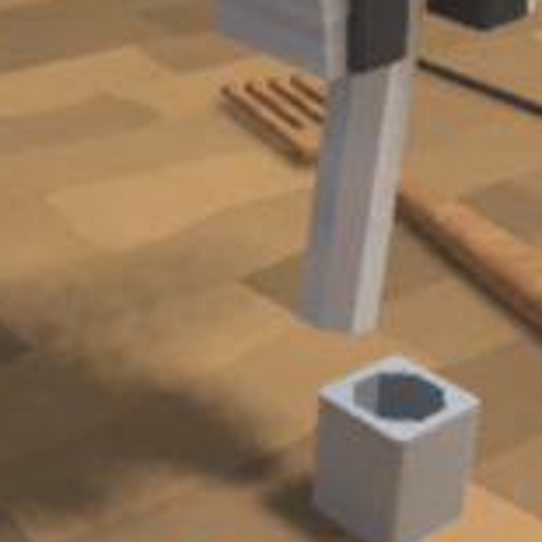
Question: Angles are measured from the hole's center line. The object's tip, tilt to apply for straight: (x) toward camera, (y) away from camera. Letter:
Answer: y

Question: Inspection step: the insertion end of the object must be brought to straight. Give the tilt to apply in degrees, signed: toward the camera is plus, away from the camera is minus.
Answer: -4°

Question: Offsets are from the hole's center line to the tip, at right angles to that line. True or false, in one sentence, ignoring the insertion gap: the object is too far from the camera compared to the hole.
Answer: True, it is too far from the camera.

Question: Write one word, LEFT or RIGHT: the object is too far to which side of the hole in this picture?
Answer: LEFT

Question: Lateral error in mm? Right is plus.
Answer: -8 mm

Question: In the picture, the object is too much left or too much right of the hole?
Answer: Too much left

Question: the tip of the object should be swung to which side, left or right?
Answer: right

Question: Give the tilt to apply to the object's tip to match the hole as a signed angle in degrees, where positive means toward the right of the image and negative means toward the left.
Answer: +3°

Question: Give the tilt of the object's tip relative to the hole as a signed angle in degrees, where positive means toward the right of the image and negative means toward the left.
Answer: -3°
